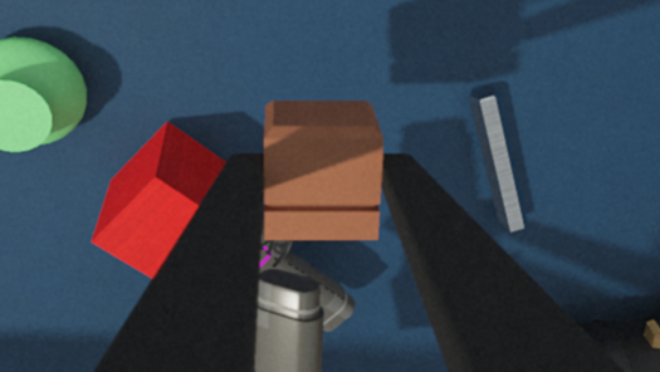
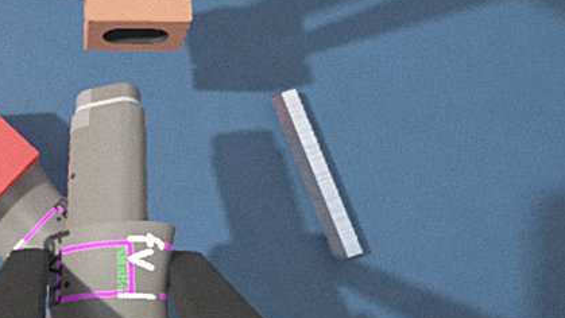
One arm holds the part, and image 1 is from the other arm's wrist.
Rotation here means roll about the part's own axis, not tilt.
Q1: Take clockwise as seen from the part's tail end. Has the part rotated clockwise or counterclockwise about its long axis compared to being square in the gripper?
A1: counterclockwise

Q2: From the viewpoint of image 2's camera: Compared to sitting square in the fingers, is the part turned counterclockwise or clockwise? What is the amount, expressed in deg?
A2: 25.8 degrees counterclockwise

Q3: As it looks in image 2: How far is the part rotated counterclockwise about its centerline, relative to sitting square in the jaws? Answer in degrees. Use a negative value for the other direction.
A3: 25.8
